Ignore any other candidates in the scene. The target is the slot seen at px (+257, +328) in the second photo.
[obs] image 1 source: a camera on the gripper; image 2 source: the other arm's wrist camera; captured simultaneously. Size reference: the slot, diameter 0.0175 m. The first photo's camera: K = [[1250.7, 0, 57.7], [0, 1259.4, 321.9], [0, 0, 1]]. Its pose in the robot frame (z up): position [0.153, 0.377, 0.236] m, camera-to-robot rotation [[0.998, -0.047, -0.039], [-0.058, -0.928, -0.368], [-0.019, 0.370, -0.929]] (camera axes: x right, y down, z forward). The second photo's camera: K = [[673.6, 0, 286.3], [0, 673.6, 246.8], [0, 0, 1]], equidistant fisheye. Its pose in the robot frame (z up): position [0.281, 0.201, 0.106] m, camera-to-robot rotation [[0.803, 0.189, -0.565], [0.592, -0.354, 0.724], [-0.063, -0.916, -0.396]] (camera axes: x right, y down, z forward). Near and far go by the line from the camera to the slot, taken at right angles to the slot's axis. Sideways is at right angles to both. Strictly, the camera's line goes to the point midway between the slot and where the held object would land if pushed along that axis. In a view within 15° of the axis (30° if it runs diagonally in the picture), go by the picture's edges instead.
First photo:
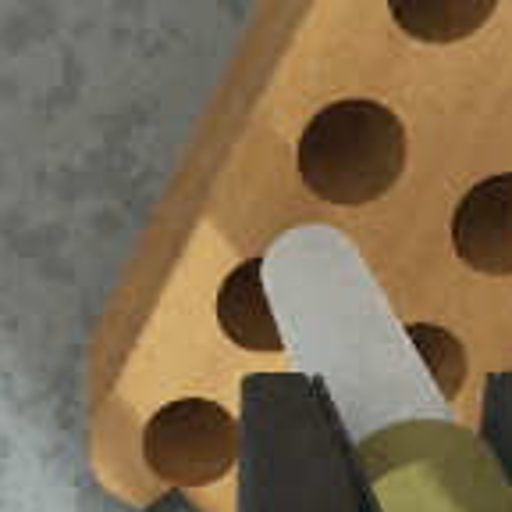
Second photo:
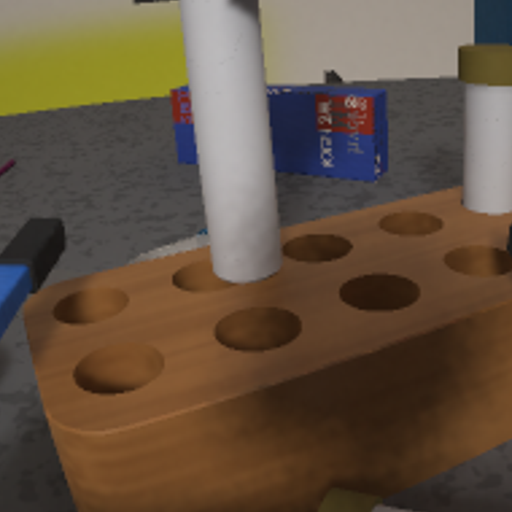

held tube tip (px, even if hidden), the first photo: (310, 268)
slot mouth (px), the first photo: (415, 370)
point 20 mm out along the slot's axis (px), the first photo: (447, 423)
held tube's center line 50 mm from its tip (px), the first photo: (375, 408)
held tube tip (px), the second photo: (248, 268)
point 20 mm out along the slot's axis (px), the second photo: (249, 233)
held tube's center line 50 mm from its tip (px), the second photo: (224, 52)
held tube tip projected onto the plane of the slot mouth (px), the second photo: (248, 271)
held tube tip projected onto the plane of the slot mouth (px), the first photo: (309, 267)
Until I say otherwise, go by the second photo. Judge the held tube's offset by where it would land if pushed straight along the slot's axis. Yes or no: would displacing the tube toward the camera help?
Yes
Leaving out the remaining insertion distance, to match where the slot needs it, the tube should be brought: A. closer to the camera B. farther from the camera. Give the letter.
A
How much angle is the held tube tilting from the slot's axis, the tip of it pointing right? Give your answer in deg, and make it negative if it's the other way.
1.1
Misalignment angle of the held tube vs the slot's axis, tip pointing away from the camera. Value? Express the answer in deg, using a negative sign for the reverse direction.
1.1
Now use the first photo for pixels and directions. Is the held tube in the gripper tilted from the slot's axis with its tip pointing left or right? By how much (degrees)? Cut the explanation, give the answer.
right, 0.8°
